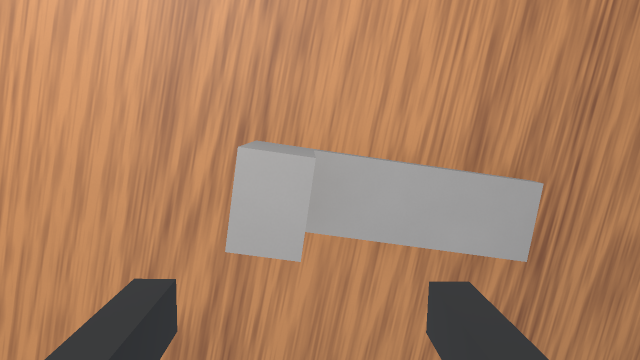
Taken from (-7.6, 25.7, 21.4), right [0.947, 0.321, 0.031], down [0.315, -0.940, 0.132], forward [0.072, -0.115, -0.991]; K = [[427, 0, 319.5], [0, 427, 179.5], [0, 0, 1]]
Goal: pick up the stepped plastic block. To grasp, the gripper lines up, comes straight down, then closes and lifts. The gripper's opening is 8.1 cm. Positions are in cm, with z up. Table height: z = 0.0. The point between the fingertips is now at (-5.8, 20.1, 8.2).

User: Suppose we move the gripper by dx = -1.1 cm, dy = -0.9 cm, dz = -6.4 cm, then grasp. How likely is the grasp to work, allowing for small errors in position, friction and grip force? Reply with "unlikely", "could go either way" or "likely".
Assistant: unlikely
